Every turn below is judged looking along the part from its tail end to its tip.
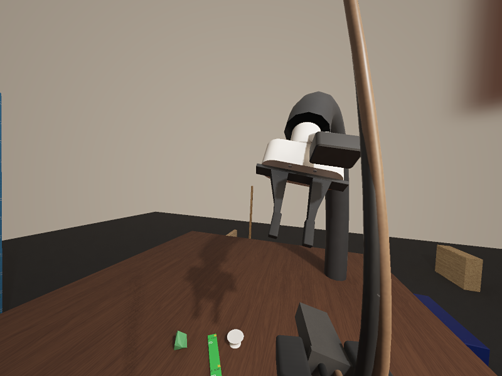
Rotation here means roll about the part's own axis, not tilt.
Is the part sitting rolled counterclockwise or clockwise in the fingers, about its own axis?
Clockwise
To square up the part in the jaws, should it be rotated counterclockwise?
Yes
